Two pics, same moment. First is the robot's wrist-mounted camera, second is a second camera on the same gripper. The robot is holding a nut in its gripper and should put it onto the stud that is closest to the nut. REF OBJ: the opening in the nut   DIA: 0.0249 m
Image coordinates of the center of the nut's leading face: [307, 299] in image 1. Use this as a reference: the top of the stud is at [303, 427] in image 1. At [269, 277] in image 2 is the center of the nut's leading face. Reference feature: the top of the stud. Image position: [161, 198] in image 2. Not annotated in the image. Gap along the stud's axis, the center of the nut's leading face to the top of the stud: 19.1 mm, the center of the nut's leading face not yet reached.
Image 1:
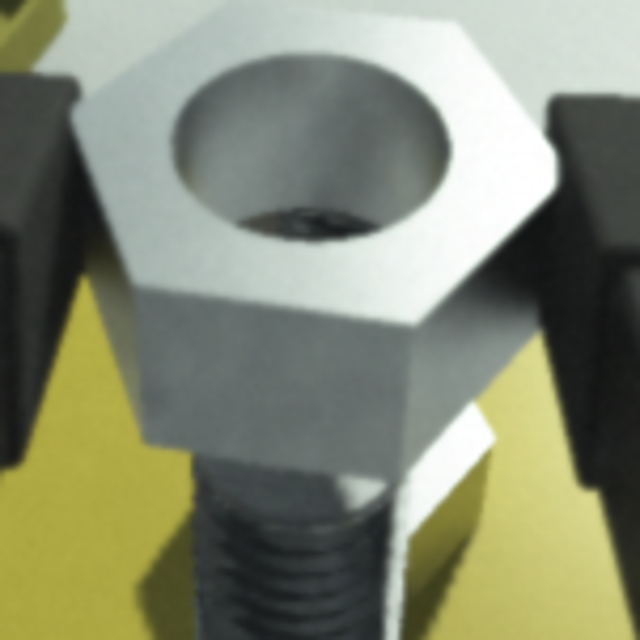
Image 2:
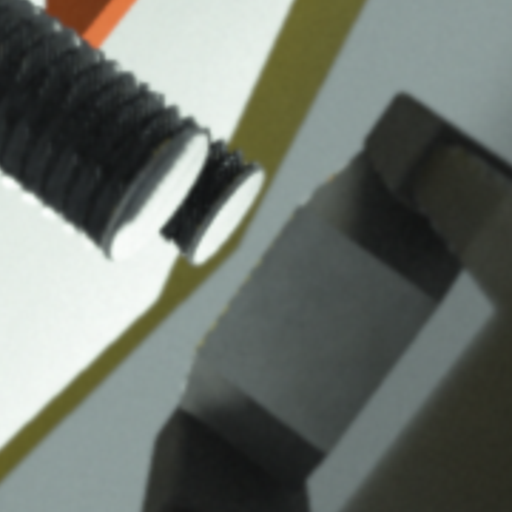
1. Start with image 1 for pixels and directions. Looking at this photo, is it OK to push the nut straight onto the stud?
Yes. It's lined up and straight, so push it straight on.
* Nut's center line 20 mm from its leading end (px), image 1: [311, 143]
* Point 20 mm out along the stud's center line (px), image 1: [307, 293]
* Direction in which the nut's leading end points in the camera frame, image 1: [-0.02, 0.81, 0.58]
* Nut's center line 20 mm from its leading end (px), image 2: [387, 364]
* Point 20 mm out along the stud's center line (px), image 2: [274, 281]
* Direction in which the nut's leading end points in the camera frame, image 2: [-0.79, -0.59, 0.16]
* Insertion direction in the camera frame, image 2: [-0.79, -0.59, 0.16]
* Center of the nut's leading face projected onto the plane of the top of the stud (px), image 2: [161, 198]
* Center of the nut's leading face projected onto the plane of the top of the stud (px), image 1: [302, 427]
